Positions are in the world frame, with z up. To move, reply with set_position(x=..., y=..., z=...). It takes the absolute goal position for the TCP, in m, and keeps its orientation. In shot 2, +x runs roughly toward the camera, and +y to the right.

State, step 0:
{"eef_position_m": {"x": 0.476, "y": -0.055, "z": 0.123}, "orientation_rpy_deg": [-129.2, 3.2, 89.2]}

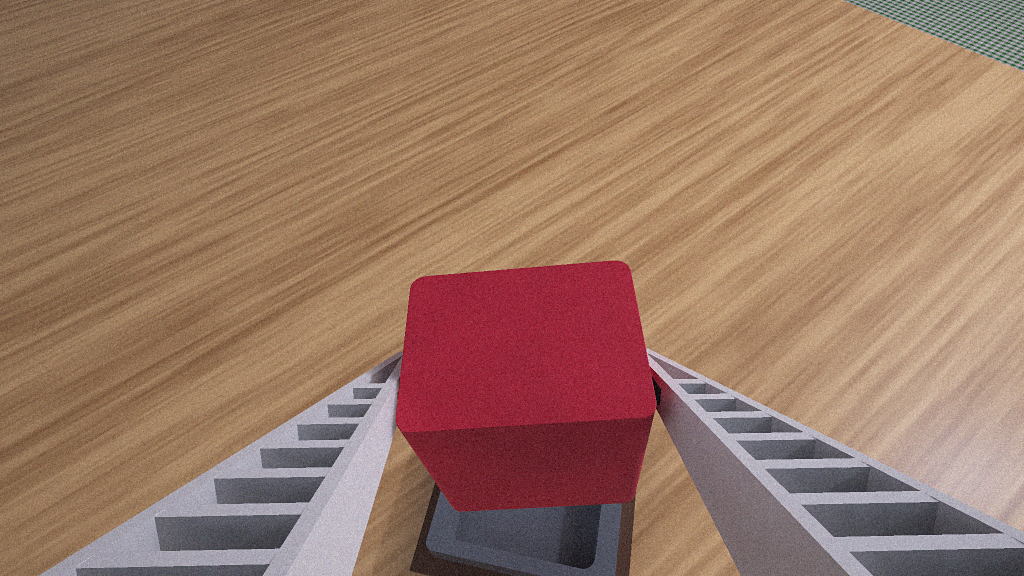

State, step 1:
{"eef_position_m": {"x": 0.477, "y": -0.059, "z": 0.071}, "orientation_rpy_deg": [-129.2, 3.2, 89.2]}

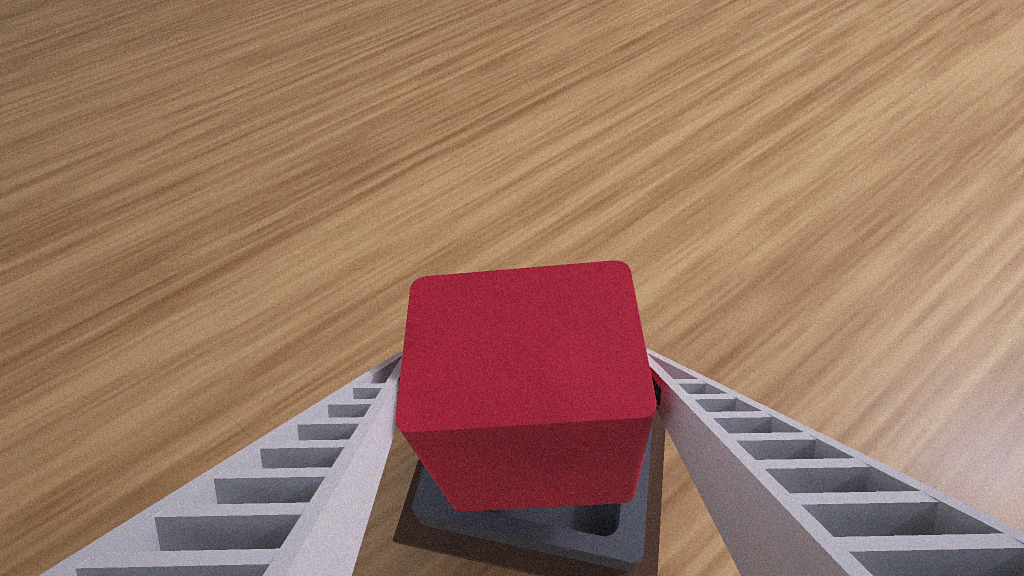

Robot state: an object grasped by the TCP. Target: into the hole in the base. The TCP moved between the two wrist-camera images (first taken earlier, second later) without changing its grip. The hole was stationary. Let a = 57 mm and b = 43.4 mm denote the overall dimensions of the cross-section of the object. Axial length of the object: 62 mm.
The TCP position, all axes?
{"x": 0.477, "y": -0.059, "z": 0.071}
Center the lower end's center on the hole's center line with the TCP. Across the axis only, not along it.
set_position(x=0.475, y=-0.059, z=0.071)
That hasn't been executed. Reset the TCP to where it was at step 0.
set_position(x=0.476, y=-0.055, z=0.123)
